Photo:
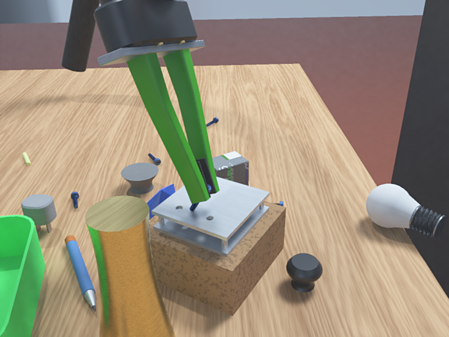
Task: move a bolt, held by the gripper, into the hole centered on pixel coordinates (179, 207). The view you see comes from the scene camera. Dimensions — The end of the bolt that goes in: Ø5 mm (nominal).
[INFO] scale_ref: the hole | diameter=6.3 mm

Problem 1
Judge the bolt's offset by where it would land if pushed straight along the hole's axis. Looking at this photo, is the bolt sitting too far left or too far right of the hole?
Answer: It's sitting too far right.
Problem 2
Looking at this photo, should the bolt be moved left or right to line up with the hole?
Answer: It should be moved left.
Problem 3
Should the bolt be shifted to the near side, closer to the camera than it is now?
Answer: No
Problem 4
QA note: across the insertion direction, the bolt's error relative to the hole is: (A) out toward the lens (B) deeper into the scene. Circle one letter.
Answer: A
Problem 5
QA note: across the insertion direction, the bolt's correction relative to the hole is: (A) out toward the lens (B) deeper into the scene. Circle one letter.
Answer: B
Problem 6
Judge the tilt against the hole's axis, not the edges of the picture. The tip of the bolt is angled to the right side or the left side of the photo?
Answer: It is angled to the left side.
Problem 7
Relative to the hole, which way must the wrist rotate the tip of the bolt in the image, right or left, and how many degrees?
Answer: Right, 29 degrees
